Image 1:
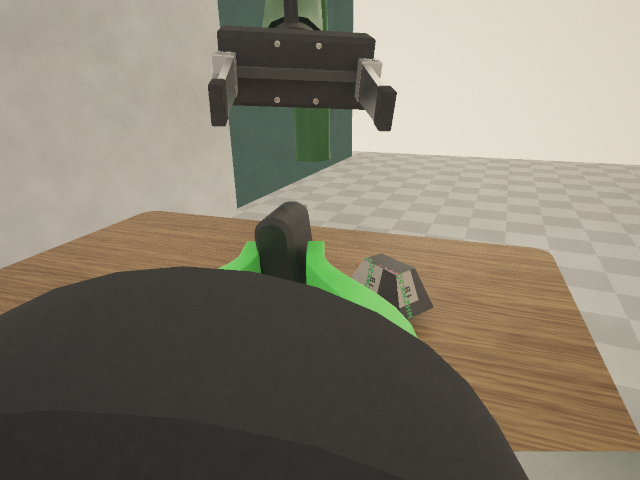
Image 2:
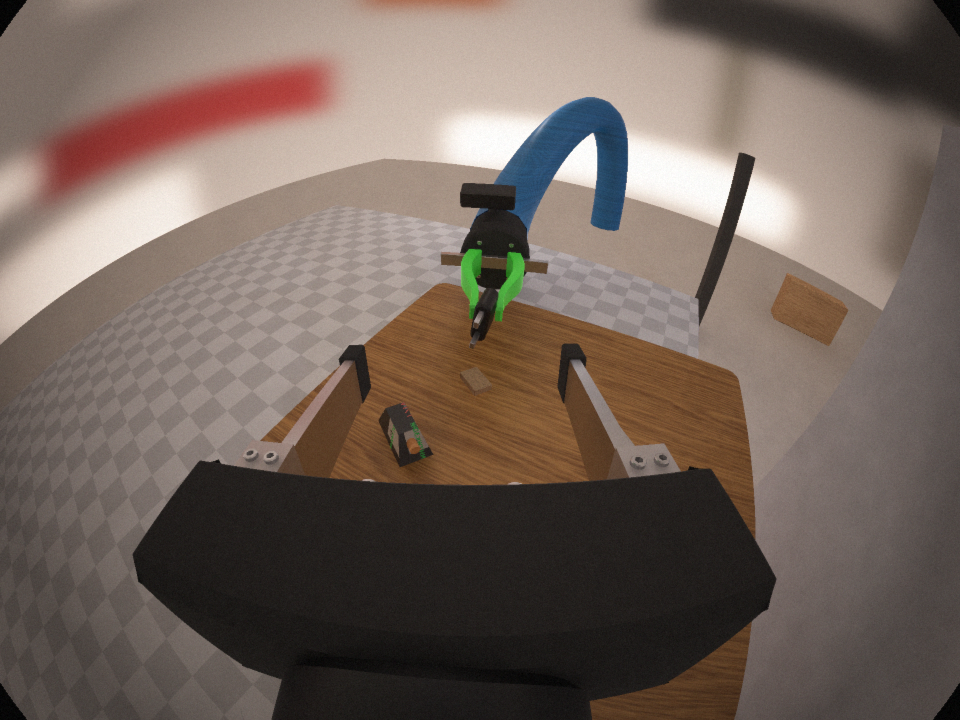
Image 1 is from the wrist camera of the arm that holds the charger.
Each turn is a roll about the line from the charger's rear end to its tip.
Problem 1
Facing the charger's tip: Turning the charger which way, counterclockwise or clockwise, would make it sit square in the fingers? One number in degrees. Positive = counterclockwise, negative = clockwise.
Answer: 7

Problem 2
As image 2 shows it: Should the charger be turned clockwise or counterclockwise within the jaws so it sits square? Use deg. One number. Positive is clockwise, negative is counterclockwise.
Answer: -7
